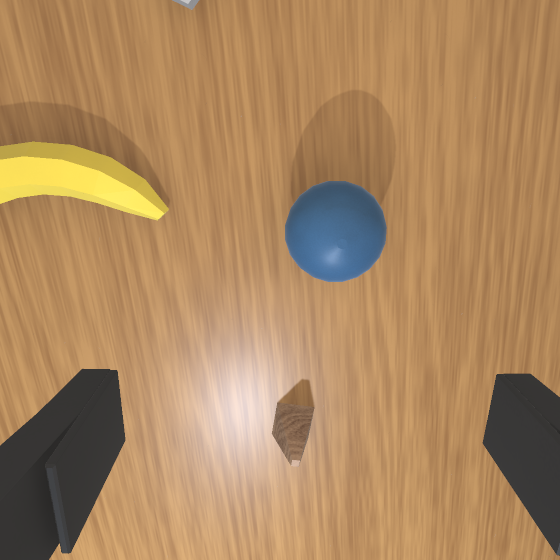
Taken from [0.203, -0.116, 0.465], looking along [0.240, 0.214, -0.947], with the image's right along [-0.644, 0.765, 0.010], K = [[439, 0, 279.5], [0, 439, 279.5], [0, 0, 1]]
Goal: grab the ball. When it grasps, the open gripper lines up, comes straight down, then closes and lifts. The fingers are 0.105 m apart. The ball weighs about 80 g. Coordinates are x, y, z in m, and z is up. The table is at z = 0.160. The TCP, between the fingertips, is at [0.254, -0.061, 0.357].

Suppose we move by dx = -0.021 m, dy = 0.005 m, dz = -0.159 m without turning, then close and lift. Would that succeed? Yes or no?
Yes

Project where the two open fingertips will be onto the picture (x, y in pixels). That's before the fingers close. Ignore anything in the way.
[232, 234] and [401, 237]

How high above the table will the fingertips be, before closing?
0.038 m
